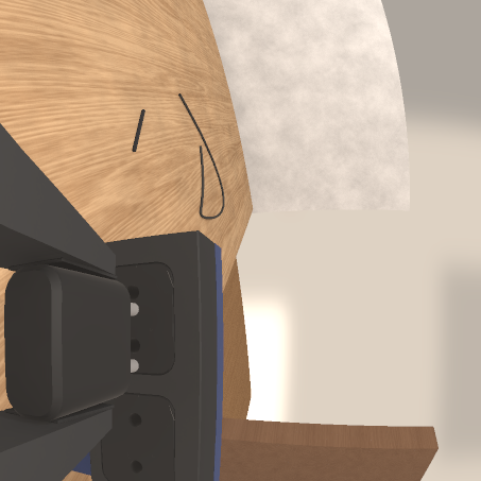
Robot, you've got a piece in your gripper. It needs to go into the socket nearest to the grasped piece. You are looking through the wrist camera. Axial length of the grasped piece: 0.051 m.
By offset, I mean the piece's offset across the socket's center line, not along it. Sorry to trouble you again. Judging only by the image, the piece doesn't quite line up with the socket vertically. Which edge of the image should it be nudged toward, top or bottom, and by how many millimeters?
Top, 6.4 mm

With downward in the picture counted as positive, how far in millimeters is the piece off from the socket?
+6.4 mm

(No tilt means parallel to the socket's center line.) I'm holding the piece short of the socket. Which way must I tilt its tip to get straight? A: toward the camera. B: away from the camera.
A

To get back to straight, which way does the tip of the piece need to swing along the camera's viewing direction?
Toward the camera

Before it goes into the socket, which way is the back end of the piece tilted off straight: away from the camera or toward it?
The back end is tilted 2° toward the camera.

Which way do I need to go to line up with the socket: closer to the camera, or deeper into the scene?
Deeper into the scene.

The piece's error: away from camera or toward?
Toward the camera.

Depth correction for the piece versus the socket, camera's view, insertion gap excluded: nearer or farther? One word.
farther

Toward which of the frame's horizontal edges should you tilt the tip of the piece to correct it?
Toward the top edge

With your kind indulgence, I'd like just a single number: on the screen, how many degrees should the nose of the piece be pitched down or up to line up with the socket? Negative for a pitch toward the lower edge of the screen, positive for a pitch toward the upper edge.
+2°

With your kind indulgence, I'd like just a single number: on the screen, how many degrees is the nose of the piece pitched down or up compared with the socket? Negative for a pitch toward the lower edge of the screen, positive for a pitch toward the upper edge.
-2°
